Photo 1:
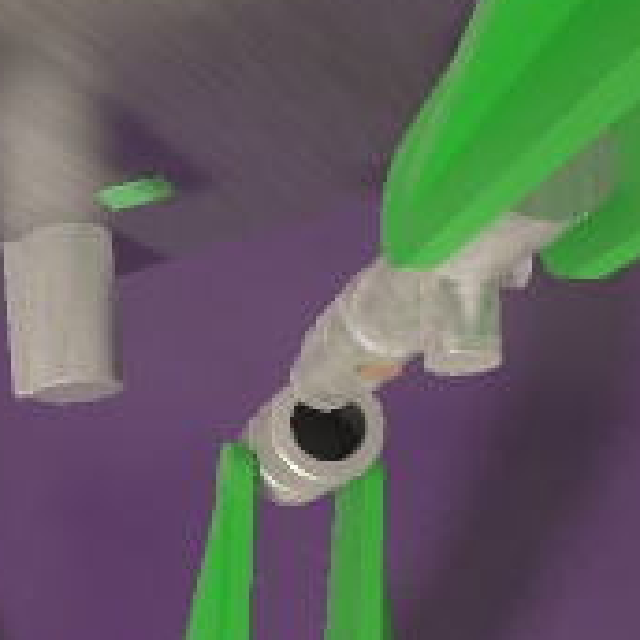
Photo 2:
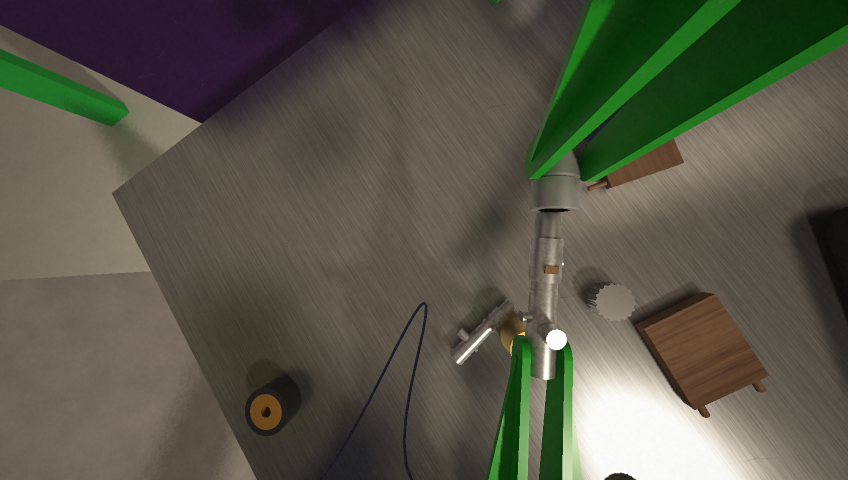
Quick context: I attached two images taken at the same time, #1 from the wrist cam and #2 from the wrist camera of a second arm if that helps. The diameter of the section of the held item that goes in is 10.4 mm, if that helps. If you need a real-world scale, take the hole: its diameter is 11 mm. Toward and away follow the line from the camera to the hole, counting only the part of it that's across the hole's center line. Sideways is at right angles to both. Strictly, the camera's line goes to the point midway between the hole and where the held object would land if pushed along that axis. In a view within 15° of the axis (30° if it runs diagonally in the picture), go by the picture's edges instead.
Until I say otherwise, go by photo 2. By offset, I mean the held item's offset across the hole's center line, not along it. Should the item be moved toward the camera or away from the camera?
toward the camera
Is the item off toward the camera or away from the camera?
away from the camera
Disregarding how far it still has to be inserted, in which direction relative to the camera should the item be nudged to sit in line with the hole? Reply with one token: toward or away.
toward
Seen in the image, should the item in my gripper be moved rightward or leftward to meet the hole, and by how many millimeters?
Rightward, 1.9 mm
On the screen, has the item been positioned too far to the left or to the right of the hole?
It has been positioned too far to the left.
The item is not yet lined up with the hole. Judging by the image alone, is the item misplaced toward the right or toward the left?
Toward the left
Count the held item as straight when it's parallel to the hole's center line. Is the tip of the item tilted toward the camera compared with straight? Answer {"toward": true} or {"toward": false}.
{"toward": true}
